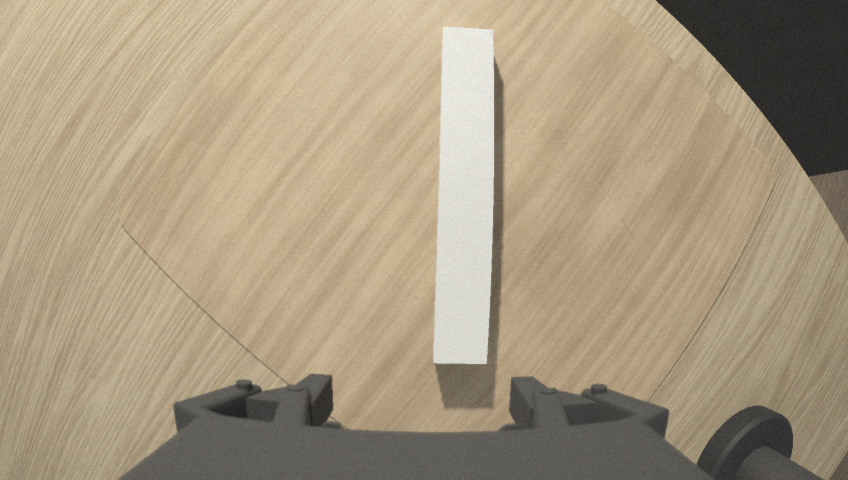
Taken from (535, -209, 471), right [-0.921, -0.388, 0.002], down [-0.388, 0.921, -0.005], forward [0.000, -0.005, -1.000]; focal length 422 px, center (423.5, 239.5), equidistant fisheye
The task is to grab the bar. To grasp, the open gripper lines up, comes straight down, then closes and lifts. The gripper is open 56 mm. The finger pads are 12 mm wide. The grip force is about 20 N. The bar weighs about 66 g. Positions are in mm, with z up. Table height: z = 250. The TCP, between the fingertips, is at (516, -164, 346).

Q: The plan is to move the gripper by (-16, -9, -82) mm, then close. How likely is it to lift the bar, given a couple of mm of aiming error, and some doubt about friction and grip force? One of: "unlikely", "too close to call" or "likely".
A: too close to call
